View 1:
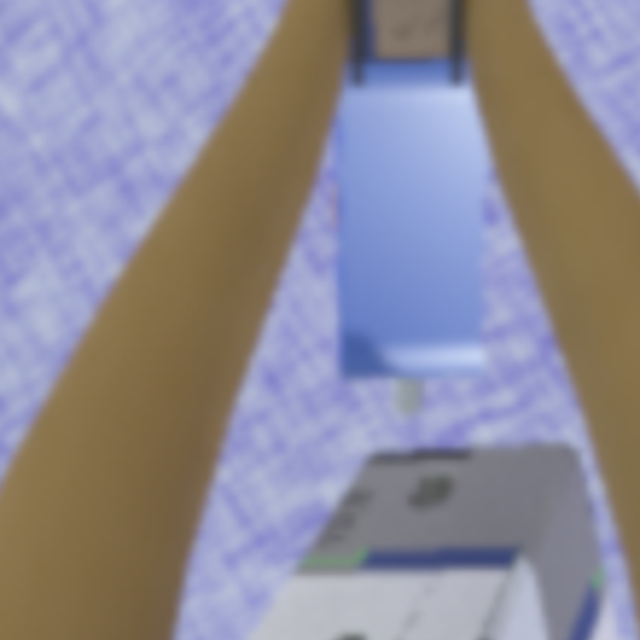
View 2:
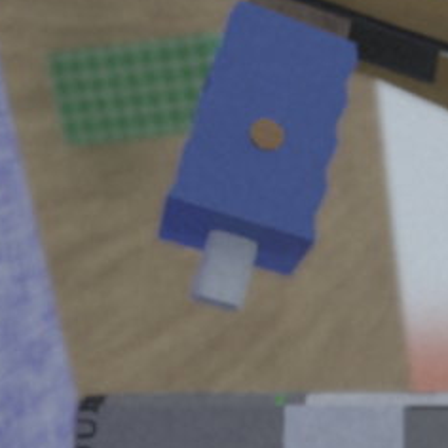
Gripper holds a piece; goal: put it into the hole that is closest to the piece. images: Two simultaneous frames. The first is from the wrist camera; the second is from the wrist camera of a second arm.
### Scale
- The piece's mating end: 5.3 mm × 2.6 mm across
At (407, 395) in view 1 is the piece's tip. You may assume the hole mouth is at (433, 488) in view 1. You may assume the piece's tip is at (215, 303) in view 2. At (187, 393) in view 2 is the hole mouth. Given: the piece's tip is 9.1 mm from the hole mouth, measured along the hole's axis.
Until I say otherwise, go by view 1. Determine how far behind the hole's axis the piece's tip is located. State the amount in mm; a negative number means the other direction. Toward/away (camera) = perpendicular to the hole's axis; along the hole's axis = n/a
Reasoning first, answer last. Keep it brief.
View 1: leading end at (407, 395), hole at (433, 488)
View 2: leading end at (215, 303), hole at (187, 393)
Let g be the gap along the axis, d the offset away from view 1's camera, and s the offset to the right in view 1
s ≈ -0.6 mm
In view 1 it looks 7.3 mm out along the axis: 0.9 g + 0.43 d = 7.3
In view 2 it looks 2.3 mm across the axis (right is positive): -0.99 d - 0.13 s = 2.3
Solving: g = 9.2 mm, d = -2.2 mm
Answer: -2.2
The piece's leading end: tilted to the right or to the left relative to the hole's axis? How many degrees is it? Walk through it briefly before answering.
Leading end at (407, 395)
30 mm back along its center line: (407, 68)
If it were straight, that would be at (334, 44)
The difference has a component of 65.2 px to the right
At about 12.32 px/mm, that's 65.2 / 12.32 = 5.3 mm
Its tail end leans asin(5.3 / 30) = 10° that way, so its leading end points to the left
Answer: left, 10°
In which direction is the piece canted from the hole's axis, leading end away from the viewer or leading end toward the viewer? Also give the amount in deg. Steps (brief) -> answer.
If it were straight, the piece would be seen about 67° from end-on
It's seen about 53° from end-on
Its tail end leans 67 - 53 = 14° toward the viewer, so its leading end points away from the viewer
Answer: away, 14°
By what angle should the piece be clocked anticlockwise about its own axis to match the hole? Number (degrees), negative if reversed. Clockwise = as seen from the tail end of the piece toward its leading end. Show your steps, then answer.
Across its leading end, its midline runs from (391, 396) to (422, 395)
Matched to the hole, that would run from (392, 393) to (422, 398)
So it's rolled about 20° anticlockwise
Answer: -20
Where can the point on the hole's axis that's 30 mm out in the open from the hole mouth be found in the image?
(362, 142)
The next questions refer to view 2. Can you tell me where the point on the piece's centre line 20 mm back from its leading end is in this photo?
(261, 143)
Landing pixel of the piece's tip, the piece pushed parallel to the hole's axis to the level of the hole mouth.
(210, 393)
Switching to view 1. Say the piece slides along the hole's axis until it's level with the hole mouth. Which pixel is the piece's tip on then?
(429, 502)
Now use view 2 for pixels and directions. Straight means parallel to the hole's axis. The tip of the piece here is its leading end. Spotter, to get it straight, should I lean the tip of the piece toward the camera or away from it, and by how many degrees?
Away from the camera, 12°
